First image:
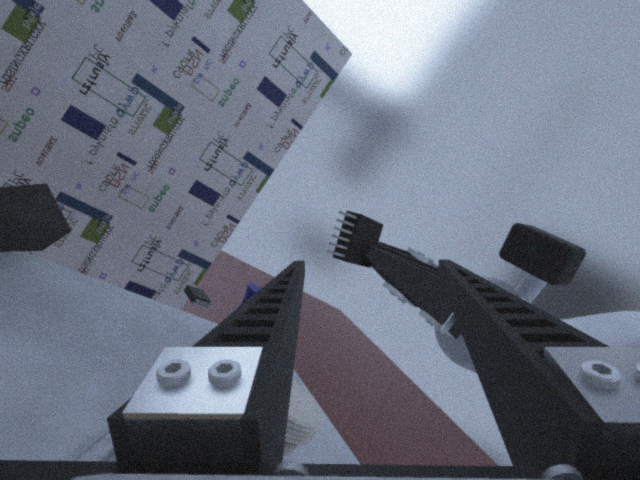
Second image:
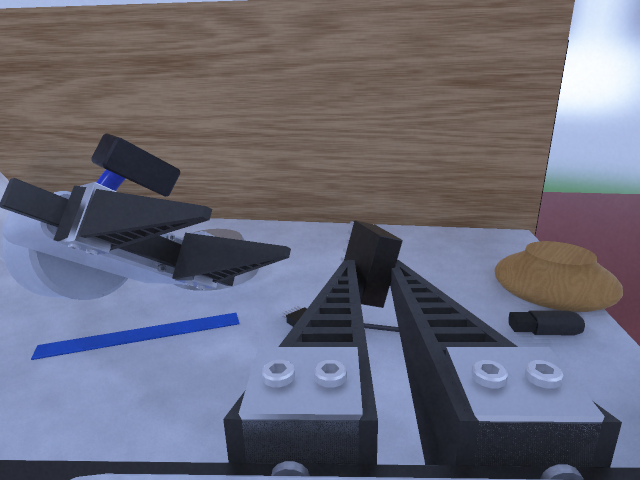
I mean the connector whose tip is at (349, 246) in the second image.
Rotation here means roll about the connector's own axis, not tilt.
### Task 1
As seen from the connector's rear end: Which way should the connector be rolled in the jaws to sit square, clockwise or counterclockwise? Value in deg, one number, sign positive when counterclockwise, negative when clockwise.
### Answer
16

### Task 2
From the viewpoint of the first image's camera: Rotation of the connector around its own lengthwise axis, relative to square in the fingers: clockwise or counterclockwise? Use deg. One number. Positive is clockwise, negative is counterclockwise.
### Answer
-16

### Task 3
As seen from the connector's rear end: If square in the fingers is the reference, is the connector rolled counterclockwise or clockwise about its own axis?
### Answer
clockwise
